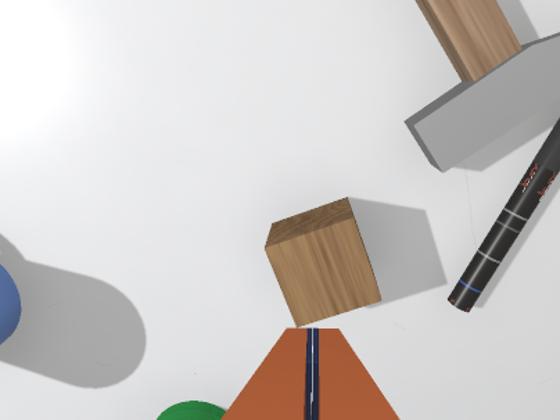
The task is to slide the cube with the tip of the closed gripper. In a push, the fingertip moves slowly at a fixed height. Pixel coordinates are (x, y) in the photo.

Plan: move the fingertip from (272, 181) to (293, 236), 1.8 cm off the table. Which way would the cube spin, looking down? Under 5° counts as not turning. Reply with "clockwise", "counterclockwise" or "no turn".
counterclockwise

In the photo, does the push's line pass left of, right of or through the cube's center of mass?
Left of it

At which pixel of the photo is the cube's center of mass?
(323, 259)

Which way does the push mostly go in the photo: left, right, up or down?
down
